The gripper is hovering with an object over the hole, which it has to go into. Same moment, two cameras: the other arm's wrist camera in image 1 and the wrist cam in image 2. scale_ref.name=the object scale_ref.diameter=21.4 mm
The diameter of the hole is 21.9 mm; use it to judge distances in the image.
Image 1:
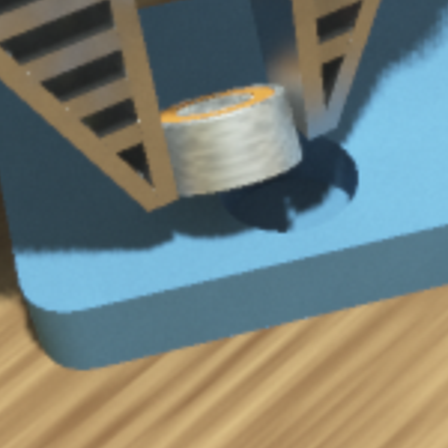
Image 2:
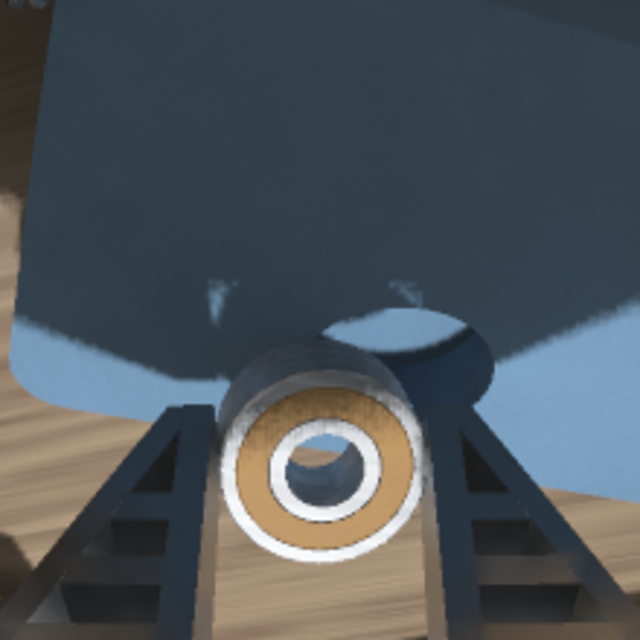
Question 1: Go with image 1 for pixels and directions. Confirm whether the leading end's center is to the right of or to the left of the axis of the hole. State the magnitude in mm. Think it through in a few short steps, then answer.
Leading end at (231, 172), hole at (288, 180)
Gap along the axis ≈ 7.5 mm
Pushed straight in, it lands at (237, 208)
Its miss has a component of 53.7 px left
Scale that way ≈ 6.54 px/mm
Offset = 53.7 / 6.54 = 8.2 mm
Answer: Left, 8.2 mm
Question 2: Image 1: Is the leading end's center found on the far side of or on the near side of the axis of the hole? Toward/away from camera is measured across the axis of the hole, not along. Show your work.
Image 1: leading end at (231, 172), hole at (288, 180)
Image 2: leading end at (314, 432), hole at (397, 373)
Let g be the gap along the axis, d the offset away from image 1's camera, and s the offset to the right in image 1
s ≈ -8.2 mm
In image 1 it looks 2.2 mm out along the axis: 0.72 g + 0.69 d + 0.02 s = 2.2
In image 2 it looks 5.9 mm out along the axis: 0.78 g - 0.56 d + 0.29 s = 5.9
Solving: g = 7.5 mm, d = -4.4 mm
Answer: Near side
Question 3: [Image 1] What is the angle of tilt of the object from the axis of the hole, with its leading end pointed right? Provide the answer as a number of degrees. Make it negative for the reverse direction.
5
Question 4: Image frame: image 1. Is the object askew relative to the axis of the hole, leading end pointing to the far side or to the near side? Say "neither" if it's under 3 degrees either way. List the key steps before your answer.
If it were straight, the object would be seen about 47° from end-on
It's seen about 78° from end-on
Its rear end leans 78 - 47 = 31° to the far side, so its leading end points to the near side
Answer: Near side
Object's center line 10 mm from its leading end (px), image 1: (214, 105)
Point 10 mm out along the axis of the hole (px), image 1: (281, 132)
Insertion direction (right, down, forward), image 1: [0.03, 0.58, 0.81]
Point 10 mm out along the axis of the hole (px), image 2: (401, 446)
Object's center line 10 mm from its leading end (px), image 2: (325, 470)
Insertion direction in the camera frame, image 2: [0.00, -0.82, 0.57]
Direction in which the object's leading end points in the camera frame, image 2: [-0.11, -0.41, 0.91]
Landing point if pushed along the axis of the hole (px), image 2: (314, 378)
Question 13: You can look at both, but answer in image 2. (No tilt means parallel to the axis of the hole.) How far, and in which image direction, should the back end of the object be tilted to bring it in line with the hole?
8° to the left
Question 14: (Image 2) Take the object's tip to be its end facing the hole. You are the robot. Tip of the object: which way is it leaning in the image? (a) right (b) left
b
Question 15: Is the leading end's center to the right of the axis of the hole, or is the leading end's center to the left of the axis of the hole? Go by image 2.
Left
